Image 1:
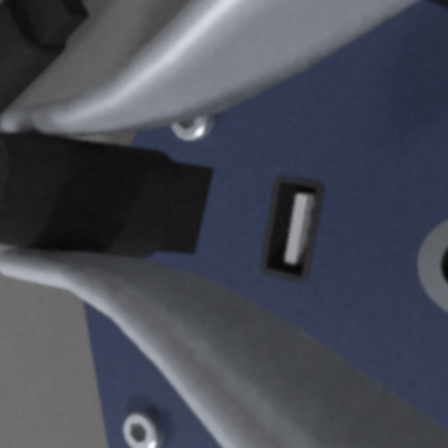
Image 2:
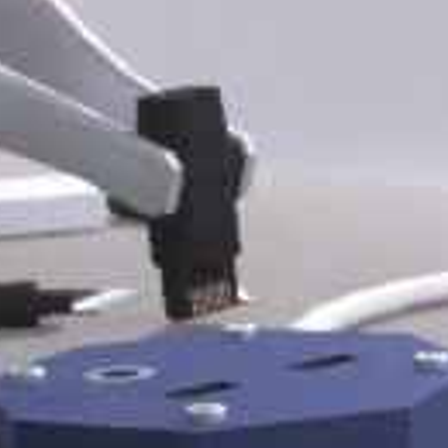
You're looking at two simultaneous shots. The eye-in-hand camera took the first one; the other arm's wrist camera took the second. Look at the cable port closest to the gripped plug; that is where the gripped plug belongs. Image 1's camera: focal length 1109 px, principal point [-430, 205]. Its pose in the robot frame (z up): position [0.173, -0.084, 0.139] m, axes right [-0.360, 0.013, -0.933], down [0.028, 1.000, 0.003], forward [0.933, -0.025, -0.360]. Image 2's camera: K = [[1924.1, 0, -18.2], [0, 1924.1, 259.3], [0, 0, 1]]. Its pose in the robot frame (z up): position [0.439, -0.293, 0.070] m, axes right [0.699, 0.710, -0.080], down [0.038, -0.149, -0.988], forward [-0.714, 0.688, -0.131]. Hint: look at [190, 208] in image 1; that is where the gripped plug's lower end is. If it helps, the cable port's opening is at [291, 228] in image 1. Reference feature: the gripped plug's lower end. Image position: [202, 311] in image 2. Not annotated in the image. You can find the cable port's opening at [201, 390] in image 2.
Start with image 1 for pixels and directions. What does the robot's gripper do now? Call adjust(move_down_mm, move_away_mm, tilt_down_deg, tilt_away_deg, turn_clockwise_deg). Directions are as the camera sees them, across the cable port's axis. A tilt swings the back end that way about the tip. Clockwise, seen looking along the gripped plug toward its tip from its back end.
adjust(2.5, -3.4, 5, 0, 0)
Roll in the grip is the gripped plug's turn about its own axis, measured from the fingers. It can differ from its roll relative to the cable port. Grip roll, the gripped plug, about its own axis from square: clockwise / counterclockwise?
Clockwise
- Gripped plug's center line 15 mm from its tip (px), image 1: [91, 197]
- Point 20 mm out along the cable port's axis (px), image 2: [192, 252]
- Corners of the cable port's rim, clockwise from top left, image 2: [162, 394], [219, 382], [240, 385], [182, 398]
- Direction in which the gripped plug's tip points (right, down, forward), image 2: [0.14, 0.97, 0.20]
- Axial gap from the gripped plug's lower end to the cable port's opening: 12 mm
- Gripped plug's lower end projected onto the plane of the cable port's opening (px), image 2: [208, 395]
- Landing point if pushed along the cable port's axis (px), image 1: [263, 208]
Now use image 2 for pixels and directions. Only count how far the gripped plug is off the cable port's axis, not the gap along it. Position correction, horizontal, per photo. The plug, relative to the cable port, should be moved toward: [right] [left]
Left
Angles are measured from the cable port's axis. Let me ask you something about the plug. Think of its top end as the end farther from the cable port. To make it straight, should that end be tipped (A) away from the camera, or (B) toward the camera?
A
